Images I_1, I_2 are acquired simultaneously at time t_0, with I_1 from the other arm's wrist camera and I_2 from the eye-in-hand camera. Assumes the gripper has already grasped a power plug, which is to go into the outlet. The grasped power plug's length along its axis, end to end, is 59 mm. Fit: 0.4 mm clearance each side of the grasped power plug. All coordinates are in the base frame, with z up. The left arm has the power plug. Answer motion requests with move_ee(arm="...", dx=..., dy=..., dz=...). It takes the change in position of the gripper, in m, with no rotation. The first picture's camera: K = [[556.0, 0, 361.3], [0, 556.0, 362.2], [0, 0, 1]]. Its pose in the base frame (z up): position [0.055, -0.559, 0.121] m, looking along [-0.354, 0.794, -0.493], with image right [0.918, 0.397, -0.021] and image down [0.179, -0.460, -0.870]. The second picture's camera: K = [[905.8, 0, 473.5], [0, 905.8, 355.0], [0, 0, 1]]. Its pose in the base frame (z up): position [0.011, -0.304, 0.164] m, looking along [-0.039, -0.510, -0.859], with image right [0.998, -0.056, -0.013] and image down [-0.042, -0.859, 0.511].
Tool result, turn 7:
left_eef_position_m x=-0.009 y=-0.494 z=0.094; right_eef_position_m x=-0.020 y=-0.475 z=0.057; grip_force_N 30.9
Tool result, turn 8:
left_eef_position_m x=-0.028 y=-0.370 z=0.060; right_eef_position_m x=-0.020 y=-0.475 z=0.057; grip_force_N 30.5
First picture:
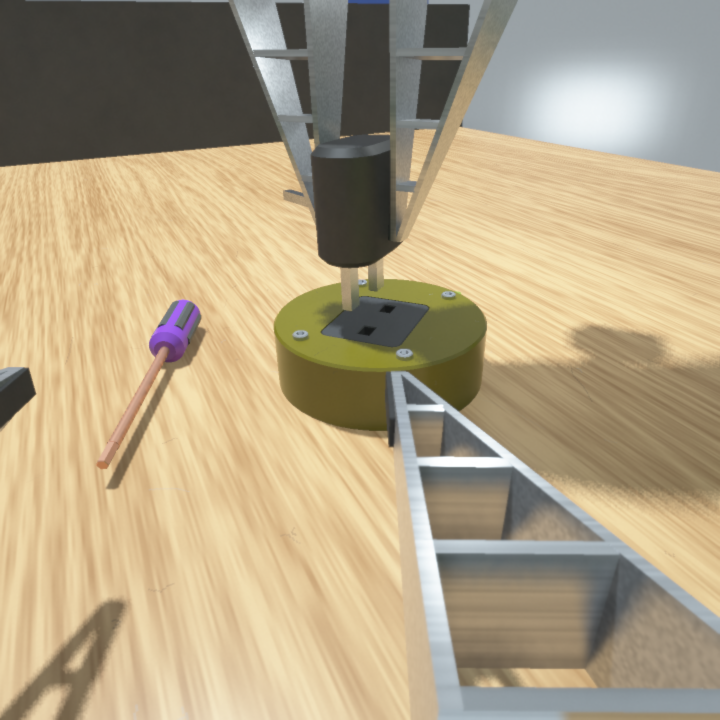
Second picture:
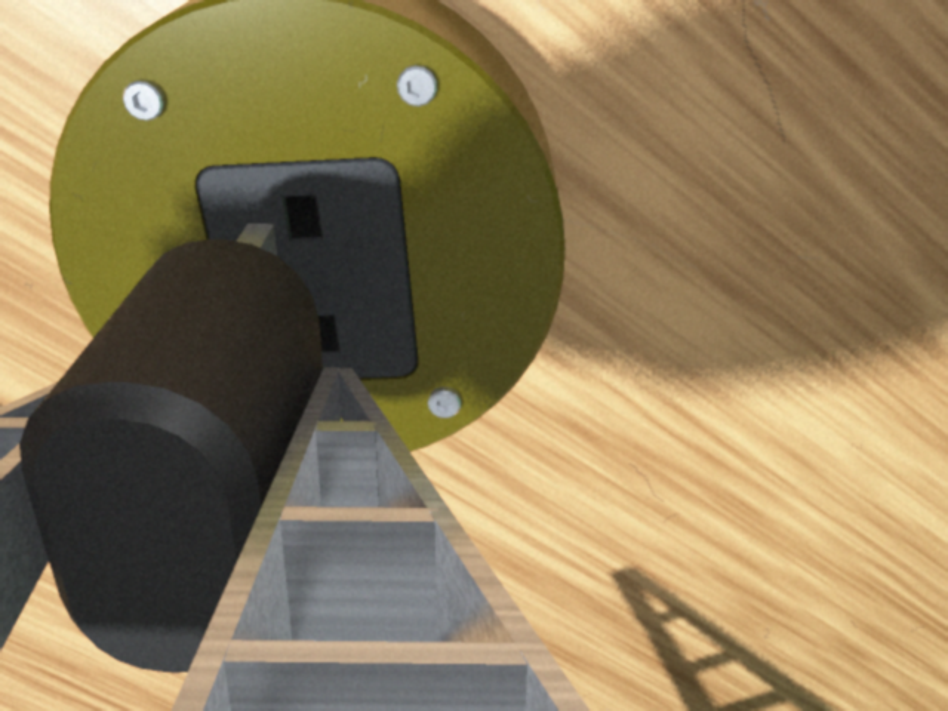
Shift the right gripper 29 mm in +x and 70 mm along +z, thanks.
move_ee(arm="right", dx=0.029, dy=0.000, dz=0.070)

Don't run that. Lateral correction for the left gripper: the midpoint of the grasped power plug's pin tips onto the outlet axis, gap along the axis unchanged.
move_ee(arm="left", dx=0.005, dy=0.000, dz=0.000)

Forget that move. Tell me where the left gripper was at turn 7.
x=-0.009 y=-0.494 z=0.094
